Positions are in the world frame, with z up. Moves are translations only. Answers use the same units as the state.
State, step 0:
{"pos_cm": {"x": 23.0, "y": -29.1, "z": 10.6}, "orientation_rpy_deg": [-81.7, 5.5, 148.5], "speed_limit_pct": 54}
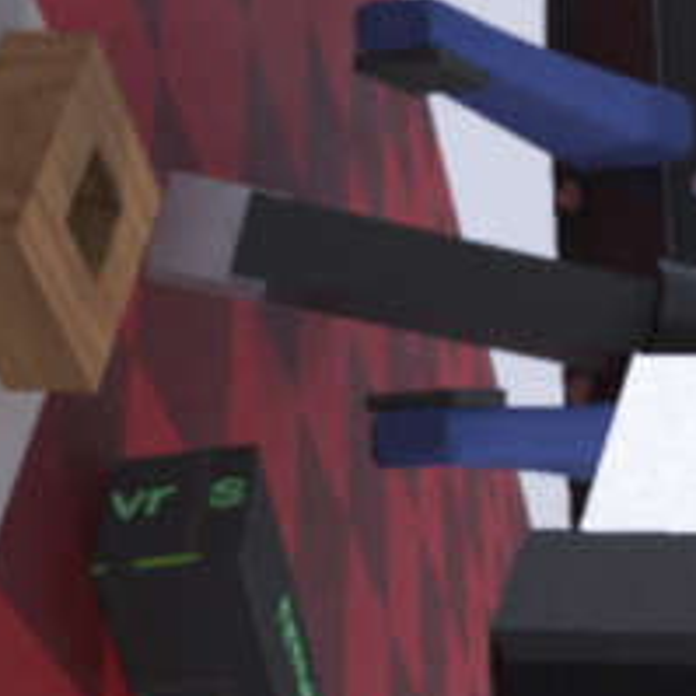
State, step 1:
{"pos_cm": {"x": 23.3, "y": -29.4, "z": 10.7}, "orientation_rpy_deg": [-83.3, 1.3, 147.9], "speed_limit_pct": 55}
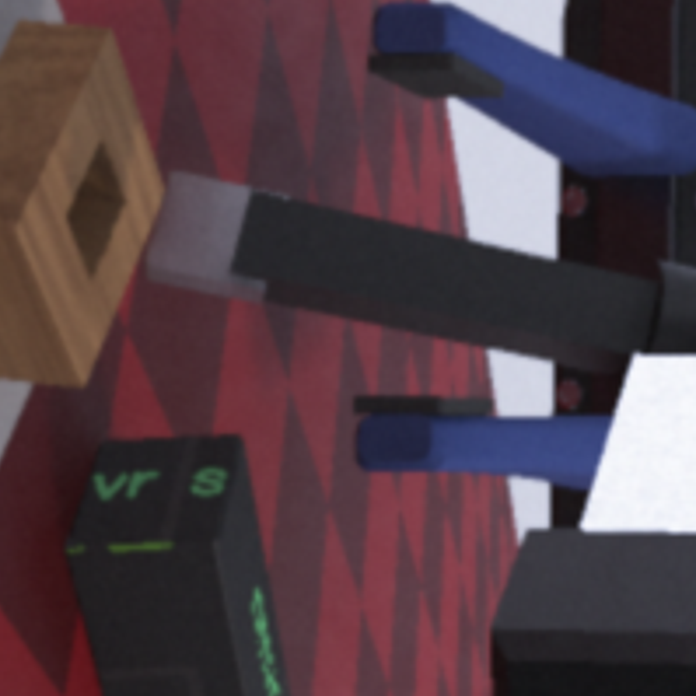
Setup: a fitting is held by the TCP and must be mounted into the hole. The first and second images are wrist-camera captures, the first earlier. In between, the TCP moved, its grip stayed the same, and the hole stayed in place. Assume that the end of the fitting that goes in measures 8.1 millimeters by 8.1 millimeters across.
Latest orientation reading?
[-83.3, 1.3, 147.9]

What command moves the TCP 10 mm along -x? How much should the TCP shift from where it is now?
{"x": -1.0, "y": 0.0, "z": 0.0}
